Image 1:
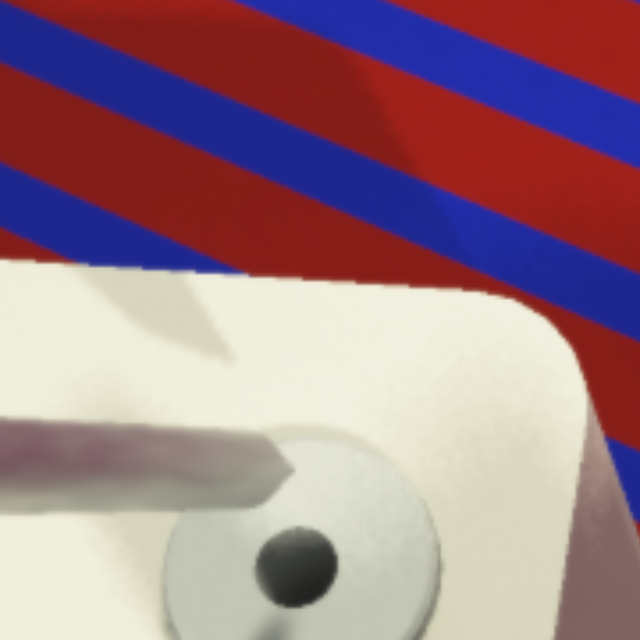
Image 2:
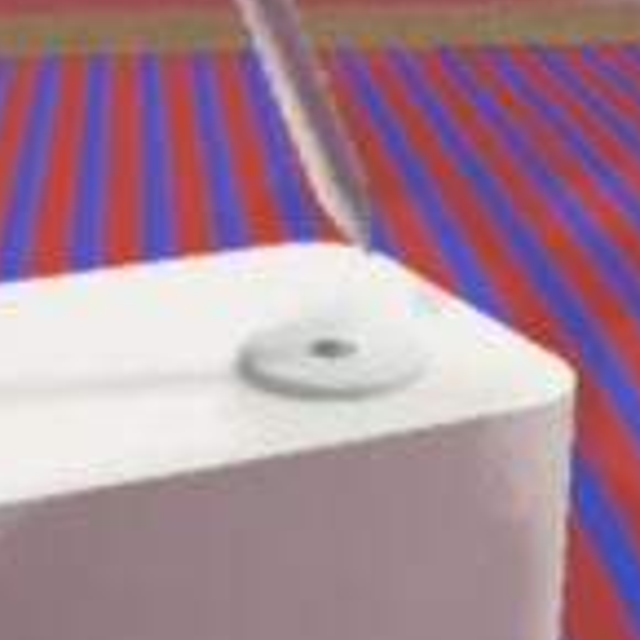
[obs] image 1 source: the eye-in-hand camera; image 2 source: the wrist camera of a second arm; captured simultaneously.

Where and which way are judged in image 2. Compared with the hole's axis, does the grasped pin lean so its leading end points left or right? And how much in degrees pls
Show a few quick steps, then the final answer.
Leading end at x=369, y=255
20 mm back along its center line: x=284, y=51
If it were straight, that would be at x=370, y=30
The difference has a component of 85.2 px left
At about 11.82 px/mm, that's 85.2 / 11.82 = 7.2 mm
Its upper end leans asin(7.2 / 20) = 21° that way, so its leading end points right
So: right, 21 deg
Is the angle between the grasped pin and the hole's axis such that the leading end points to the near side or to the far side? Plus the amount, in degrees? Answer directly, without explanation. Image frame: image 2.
far side, 5 deg
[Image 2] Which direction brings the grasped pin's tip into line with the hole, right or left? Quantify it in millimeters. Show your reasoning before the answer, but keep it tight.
Leading end at x=369, y=255, hole at x=331, y=348
Gap along the axis ≈ 8.6 mm
Pushed straight in, it lands at x=367, y=347
Its miss has a component of 36.7 px right
Scale that way ≈ 11.23 px/mm
Offset = 36.7 / 11.23 = 3.3 mm
So: left, 3.3 mm
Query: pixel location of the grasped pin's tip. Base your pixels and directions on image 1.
x=289, y=469
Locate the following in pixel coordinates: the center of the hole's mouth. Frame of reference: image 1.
x=296, y=567
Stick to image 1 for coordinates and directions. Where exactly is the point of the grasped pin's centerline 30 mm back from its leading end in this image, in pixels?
x=48, y=466
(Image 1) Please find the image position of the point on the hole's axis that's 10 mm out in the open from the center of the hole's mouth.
x=253, y=509
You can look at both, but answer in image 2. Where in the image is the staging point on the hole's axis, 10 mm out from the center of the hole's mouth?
x=331, y=240
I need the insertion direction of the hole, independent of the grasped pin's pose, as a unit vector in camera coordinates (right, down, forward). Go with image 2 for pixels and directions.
[0.03, 0.96, 0.29]
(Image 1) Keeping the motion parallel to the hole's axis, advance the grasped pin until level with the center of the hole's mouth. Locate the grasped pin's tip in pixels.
x=324, y=521
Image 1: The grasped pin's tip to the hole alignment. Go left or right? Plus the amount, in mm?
left, 1.7 mm
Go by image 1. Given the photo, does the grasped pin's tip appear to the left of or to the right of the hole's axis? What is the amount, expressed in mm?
right, 1.7 mm
